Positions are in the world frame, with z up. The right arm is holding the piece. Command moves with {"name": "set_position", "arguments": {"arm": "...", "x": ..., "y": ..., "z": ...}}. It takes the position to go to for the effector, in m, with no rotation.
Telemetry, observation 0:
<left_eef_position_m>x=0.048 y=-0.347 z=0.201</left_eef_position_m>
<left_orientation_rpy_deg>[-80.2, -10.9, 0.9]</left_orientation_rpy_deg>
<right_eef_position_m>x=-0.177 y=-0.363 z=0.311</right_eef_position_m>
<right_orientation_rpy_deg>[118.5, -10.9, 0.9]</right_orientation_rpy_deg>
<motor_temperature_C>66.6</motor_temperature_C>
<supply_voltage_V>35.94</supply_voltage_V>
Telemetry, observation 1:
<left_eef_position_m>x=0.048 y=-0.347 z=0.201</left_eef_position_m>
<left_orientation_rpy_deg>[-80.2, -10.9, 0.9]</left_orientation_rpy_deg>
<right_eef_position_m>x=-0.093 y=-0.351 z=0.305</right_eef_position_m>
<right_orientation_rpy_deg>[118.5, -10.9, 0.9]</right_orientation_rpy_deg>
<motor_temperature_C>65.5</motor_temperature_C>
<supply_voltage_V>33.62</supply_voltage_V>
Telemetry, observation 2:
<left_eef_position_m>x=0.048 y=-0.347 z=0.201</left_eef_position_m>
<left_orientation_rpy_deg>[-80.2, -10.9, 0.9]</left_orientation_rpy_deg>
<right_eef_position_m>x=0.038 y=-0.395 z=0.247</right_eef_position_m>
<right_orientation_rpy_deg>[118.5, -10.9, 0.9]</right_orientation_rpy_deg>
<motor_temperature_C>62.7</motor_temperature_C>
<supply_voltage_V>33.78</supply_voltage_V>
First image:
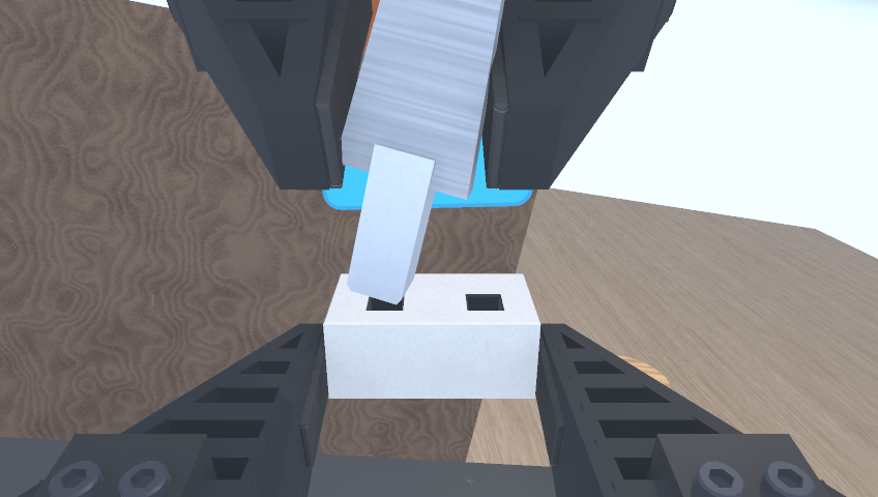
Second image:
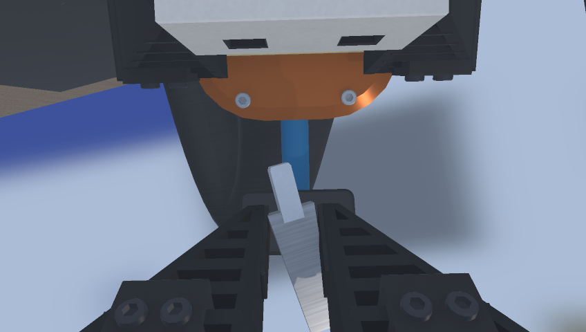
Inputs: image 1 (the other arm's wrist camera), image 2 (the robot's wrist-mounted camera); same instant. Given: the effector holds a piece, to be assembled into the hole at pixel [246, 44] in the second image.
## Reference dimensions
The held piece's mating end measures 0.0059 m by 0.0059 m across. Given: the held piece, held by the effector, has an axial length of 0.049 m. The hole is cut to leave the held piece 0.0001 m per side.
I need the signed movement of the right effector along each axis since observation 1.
x=0.131 y=-0.044 z=-0.058
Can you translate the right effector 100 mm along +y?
{"name": "set_position", "arguments": {"arm": "right", "x": 0.038, "y": -0.295, "z": 0.247}}
